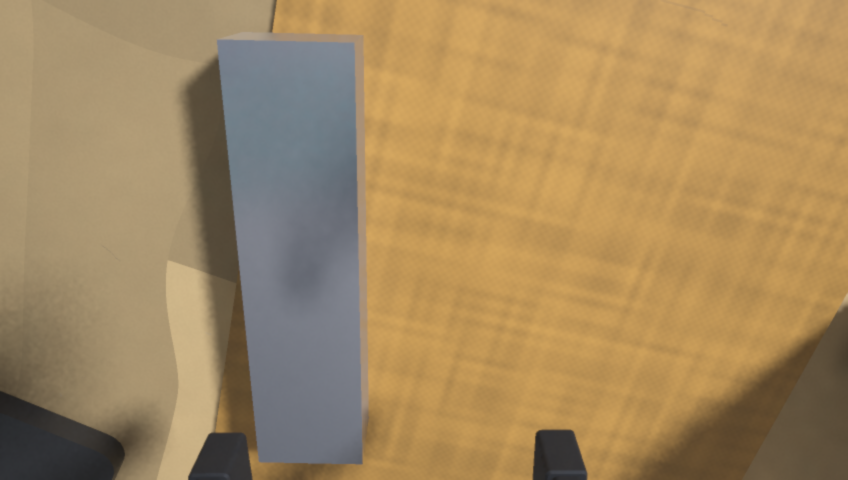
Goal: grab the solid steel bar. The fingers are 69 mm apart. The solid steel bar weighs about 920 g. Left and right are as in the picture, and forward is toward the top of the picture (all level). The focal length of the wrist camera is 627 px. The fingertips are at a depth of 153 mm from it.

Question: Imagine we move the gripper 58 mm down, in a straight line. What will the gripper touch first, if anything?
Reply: The solid steel bar

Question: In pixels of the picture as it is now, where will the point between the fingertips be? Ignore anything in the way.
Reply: (400, 332)

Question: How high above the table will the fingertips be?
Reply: 14 mm
